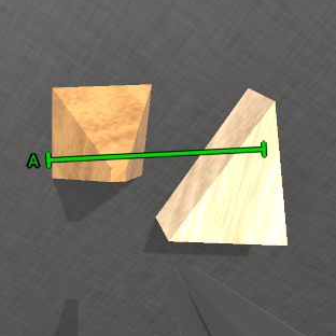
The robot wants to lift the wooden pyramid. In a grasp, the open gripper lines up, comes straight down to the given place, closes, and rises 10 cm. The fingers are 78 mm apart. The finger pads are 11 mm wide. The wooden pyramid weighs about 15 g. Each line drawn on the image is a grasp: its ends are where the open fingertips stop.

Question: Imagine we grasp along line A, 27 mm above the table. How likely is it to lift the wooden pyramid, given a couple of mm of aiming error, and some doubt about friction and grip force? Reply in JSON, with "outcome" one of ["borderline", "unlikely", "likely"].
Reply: {"outcome": "likely"}
